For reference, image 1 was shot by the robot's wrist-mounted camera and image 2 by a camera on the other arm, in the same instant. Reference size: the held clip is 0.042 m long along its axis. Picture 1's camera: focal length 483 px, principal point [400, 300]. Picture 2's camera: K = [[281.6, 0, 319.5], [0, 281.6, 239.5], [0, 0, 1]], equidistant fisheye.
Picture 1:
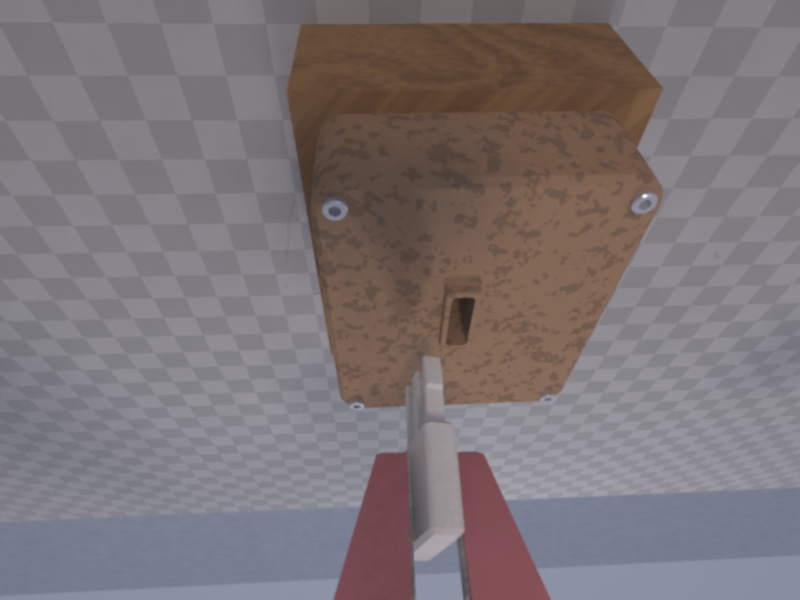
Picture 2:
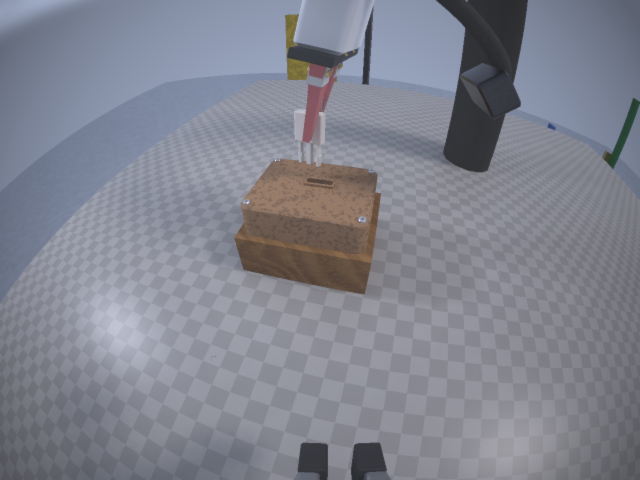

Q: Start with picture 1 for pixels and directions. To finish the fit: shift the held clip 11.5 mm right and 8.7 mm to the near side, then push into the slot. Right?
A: Not yet. Twist the held clip 15° counterclockwise, as seen from its rear end. Then make that move, and slide it straight in.
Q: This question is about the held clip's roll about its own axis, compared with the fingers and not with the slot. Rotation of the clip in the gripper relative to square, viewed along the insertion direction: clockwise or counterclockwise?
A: Clockwise
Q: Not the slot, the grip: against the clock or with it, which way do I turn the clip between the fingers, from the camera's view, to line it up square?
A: against
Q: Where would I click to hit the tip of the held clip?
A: [422, 374]
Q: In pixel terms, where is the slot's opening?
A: [459, 323]
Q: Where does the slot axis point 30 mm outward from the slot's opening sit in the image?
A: [477, 430]
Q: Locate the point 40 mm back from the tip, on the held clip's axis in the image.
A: [430, 537]
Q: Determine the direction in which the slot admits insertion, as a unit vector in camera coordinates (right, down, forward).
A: [-0.05, -0.76, 0.65]
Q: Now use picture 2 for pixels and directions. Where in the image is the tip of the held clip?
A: [309, 163]
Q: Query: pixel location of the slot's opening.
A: [319, 181]
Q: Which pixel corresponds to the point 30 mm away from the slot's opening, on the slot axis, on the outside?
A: [319, 145]
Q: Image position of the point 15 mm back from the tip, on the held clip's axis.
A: [309, 145]
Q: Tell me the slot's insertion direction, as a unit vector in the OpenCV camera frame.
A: [0.00, 0.71, 0.70]
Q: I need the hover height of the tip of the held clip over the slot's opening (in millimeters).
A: 8.9 mm
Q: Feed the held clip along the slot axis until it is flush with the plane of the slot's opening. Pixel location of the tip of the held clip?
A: [310, 173]
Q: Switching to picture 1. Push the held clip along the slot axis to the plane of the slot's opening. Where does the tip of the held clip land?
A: [419, 346]
